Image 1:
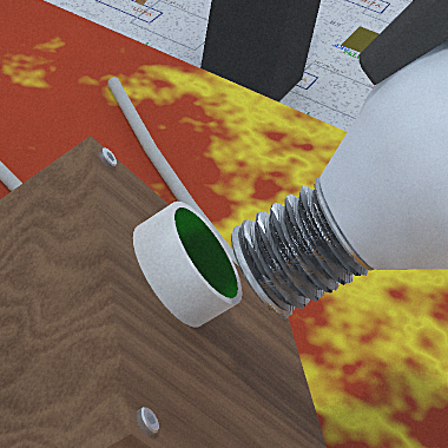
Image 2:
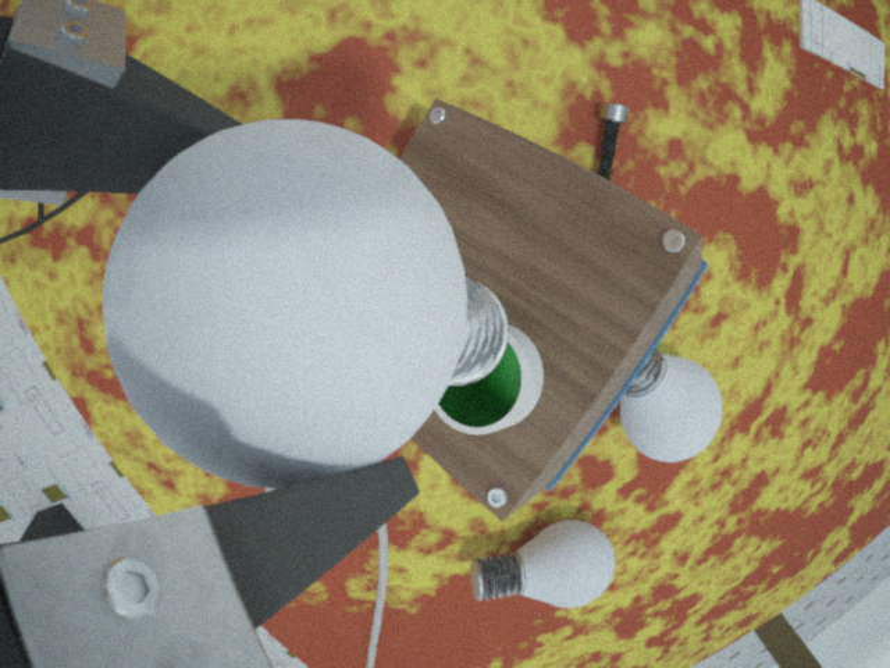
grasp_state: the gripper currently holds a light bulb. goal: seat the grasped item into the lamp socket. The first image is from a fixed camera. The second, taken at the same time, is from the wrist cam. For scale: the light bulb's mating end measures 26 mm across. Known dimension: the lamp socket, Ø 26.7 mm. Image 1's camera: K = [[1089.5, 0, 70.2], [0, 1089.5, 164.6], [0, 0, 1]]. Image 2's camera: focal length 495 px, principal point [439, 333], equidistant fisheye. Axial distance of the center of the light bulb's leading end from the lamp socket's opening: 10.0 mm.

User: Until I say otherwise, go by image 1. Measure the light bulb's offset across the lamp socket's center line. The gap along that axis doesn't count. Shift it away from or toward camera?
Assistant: Away
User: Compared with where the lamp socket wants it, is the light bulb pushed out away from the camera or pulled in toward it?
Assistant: Pulled in
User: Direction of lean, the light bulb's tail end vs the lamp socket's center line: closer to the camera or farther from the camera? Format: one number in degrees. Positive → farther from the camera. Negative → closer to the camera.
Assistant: -1
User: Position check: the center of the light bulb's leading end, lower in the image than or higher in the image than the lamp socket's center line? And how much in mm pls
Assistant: Lower, 10.9 mm
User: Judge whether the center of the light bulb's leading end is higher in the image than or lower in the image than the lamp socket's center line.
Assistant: Lower
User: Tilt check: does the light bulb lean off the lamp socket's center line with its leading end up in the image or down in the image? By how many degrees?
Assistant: Up, 2 deg
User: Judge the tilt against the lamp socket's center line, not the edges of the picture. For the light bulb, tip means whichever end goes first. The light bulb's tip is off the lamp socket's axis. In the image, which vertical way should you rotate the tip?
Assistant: Down
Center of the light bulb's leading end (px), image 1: [259, 271]
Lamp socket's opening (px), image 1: [206, 252]
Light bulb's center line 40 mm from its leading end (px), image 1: [403, 192]
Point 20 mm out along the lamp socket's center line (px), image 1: [271, 211]
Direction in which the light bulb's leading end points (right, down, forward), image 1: [-0.77, 0.50, 0.40]
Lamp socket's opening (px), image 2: [474, 377]
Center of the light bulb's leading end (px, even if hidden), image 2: [461, 332]
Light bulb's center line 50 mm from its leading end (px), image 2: [319, 309]
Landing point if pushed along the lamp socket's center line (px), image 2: [479, 333]
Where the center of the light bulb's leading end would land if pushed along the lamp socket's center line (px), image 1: [225, 291]
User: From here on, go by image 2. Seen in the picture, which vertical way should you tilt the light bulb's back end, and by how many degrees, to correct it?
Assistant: Down, 2°
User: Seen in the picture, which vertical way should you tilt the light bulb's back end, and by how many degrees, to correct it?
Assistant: Down, 2°
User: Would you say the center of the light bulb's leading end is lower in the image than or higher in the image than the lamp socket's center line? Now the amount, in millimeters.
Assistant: Higher, 11.4 mm
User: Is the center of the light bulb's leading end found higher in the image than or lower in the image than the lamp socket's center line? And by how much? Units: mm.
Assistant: Higher, 11.4 mm
